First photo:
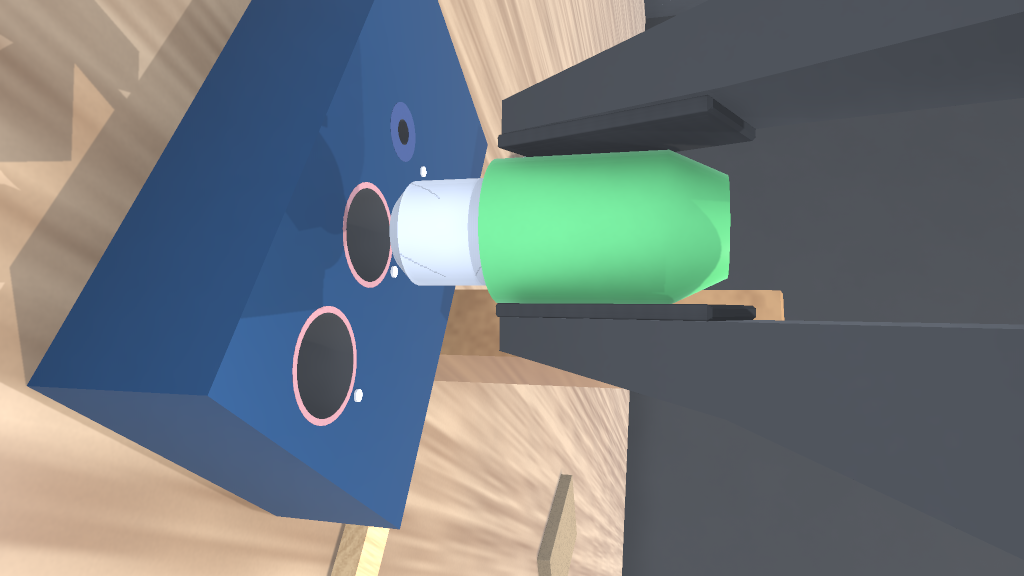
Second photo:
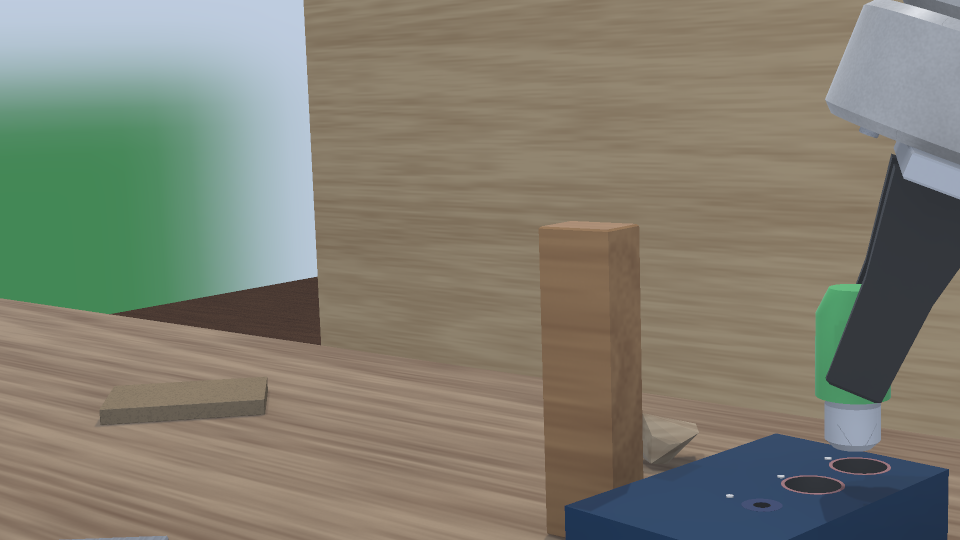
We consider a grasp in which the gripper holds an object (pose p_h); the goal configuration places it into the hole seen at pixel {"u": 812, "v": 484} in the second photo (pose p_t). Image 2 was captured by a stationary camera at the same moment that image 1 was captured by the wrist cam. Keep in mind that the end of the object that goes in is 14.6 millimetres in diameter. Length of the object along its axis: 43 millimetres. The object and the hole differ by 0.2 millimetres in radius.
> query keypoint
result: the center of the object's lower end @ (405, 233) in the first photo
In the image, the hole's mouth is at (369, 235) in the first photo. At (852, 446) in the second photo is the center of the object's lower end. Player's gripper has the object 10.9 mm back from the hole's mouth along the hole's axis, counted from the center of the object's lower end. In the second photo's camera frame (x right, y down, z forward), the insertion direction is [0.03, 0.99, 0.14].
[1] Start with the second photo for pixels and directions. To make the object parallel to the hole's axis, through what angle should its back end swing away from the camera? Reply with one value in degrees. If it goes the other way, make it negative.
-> 0
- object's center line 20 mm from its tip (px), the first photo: (543, 230)
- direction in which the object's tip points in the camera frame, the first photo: [-0.96, 0.00, 0.27]
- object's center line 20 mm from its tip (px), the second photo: (852, 373)
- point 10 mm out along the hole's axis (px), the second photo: (813, 449)
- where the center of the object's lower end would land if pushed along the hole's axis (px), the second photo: (852, 485)
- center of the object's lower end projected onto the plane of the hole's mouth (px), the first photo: (336, 235)
